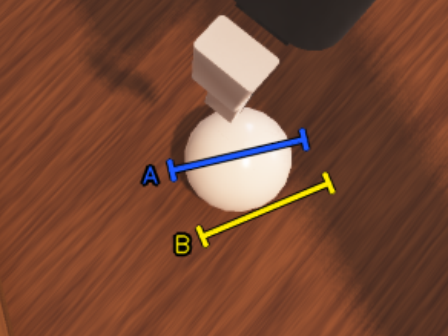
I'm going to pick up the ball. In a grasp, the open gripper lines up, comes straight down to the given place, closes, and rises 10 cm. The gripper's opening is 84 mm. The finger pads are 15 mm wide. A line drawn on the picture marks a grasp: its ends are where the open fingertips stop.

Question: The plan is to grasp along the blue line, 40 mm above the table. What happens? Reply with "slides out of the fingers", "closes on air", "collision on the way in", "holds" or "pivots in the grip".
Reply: holds
